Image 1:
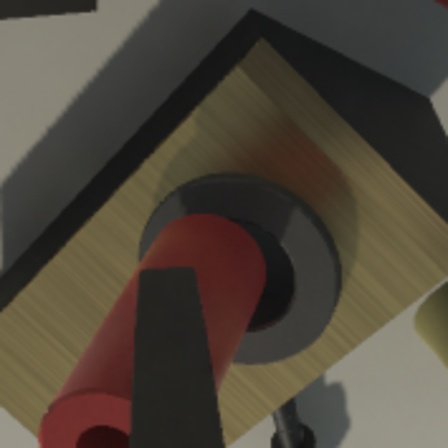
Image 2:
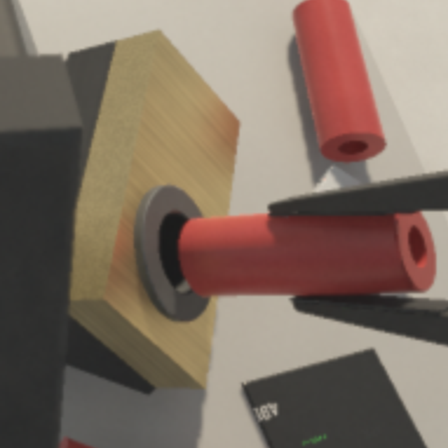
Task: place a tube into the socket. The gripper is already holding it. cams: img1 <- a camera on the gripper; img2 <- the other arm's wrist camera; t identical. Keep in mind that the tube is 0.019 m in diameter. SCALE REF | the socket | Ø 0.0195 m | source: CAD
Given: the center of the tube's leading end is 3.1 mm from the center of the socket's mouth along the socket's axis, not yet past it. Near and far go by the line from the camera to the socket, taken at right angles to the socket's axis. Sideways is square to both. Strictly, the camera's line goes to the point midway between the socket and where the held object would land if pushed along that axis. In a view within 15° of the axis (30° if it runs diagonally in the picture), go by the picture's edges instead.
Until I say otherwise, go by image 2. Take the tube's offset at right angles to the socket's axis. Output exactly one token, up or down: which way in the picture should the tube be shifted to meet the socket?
up

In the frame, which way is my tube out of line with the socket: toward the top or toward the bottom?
bottom

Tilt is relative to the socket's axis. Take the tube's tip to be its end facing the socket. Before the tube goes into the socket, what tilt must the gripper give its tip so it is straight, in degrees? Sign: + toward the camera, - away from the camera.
+3°

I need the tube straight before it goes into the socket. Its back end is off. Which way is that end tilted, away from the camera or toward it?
Toward the camera.

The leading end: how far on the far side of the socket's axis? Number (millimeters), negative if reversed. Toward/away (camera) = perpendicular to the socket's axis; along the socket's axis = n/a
4.2

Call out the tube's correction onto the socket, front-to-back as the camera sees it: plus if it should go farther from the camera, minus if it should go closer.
-4.2 mm
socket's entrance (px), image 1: (235, 276)
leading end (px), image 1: (207, 268)
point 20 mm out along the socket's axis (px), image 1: (199, 337)
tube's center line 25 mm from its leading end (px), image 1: (166, 344)
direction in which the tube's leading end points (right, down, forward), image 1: [0.24, -0.54, 0.81]
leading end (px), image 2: (201, 257)
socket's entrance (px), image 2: (180, 251)
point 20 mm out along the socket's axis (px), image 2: (254, 245)
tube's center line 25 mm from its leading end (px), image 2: (293, 252)
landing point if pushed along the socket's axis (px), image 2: (190, 258)
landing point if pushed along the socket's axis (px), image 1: (212, 260)

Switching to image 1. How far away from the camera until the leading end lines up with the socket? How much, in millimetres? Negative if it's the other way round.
0.3

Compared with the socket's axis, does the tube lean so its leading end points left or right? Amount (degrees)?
3° left
